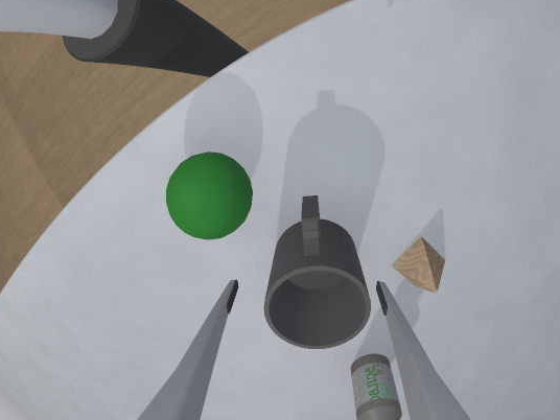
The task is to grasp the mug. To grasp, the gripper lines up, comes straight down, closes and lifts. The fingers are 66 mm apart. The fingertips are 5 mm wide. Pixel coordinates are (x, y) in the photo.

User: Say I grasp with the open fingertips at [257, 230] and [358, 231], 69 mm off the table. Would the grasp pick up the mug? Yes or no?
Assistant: No
